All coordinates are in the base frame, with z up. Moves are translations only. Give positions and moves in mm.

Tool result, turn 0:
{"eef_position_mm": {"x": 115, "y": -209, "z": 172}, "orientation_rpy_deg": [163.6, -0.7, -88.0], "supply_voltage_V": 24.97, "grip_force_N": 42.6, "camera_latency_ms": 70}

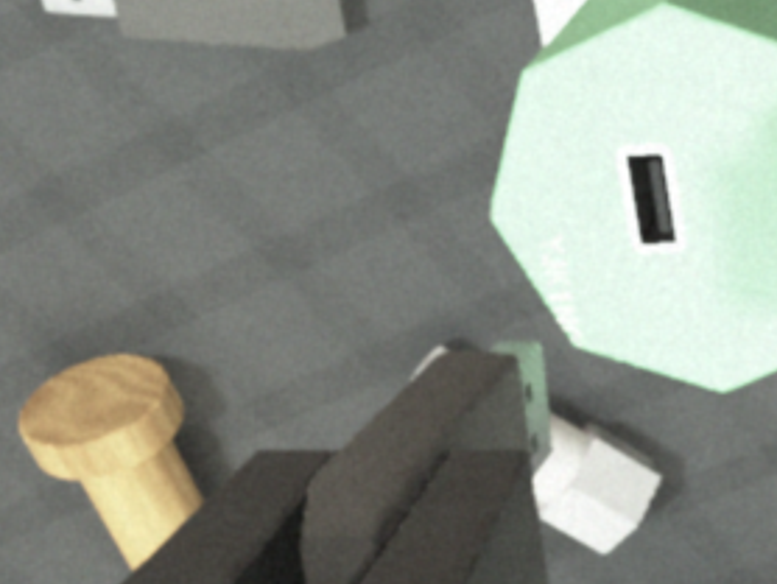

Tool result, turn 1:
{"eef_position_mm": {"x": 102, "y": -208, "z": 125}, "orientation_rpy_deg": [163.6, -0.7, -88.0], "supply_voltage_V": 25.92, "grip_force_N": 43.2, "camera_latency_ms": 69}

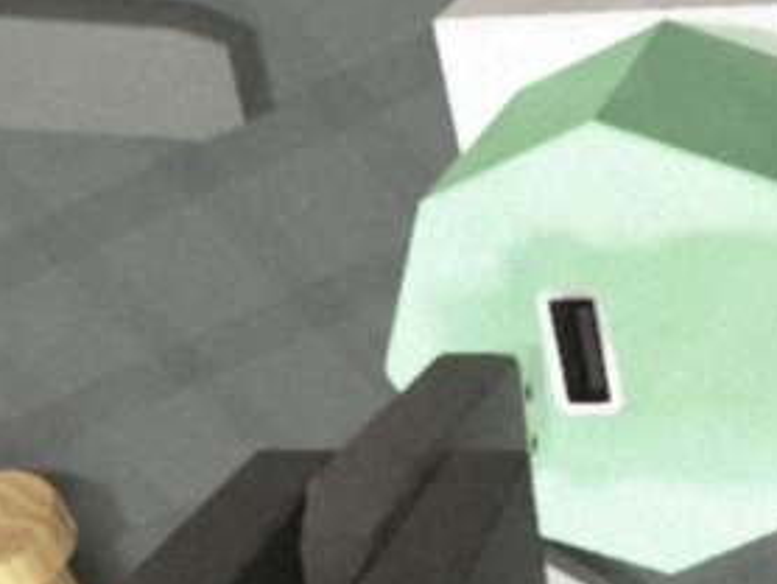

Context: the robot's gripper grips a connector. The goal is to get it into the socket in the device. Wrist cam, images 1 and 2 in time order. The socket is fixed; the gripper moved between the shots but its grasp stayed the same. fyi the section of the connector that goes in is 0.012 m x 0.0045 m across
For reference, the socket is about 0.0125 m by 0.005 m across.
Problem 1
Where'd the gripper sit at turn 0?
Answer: {"x": 115, "y": -209, "z": 172}
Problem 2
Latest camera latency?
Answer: 69 ms
